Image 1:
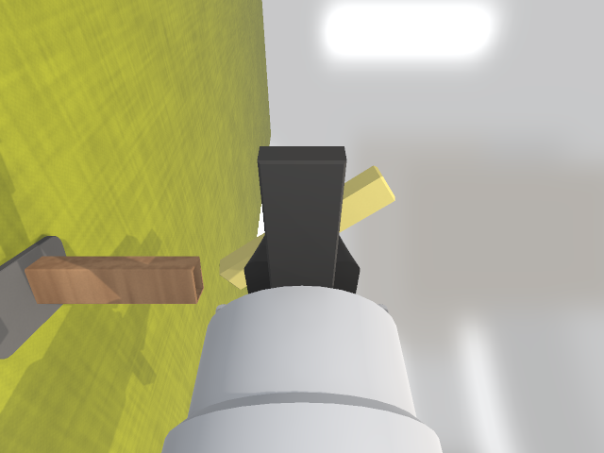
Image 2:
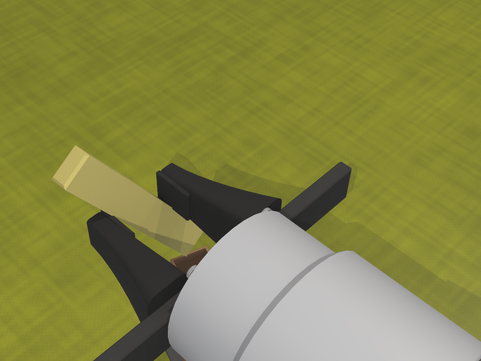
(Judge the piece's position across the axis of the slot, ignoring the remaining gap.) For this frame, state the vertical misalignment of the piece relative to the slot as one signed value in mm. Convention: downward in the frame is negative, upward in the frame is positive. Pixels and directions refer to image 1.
+1.6 mm
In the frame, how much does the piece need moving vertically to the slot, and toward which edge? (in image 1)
1.6 mm, toward the bottom edge
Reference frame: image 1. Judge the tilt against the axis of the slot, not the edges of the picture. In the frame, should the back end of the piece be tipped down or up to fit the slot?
down
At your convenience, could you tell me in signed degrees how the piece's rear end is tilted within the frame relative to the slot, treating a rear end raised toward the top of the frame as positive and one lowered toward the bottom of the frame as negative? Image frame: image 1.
+27°
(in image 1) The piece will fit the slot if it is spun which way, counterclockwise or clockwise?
clockwise
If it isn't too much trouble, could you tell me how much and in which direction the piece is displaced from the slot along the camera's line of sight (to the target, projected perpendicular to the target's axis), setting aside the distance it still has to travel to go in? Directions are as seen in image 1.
2.7 mm away from the camera
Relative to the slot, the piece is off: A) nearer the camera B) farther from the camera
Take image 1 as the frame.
B
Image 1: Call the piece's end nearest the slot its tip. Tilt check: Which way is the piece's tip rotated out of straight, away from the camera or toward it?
The tip is rotated 22° away from the camera.
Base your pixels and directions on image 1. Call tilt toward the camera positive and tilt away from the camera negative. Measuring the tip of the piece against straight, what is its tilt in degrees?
-22°
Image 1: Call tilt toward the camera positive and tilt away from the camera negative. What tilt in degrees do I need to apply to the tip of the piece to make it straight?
+22°
